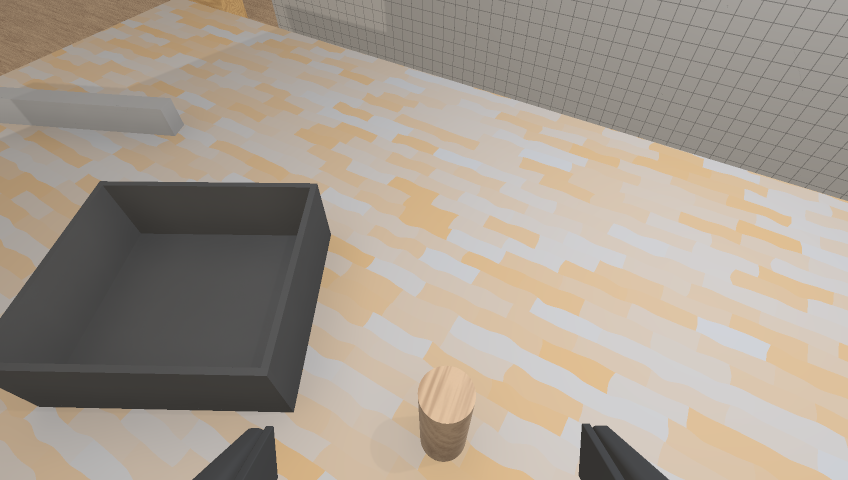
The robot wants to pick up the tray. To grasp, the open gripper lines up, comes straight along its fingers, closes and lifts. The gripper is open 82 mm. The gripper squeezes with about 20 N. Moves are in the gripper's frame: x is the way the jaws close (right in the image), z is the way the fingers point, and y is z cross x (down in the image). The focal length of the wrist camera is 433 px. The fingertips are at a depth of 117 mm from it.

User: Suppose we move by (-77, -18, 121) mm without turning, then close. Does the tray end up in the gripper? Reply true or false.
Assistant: false

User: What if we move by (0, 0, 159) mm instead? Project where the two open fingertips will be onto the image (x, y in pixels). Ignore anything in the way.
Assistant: (361, 284) and (491, 283)

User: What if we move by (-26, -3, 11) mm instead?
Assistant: (200, 418) and (479, 415)

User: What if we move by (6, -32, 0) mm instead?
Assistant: (290, 340) and (609, 337)

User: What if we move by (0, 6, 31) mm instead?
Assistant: (307, 406) and (547, 404)

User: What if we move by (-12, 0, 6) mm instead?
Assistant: (240, 438) and (529, 436)

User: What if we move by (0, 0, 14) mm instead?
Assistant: (292, 420) and (562, 417)

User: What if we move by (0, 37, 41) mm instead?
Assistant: (319, 467) and (536, 466)
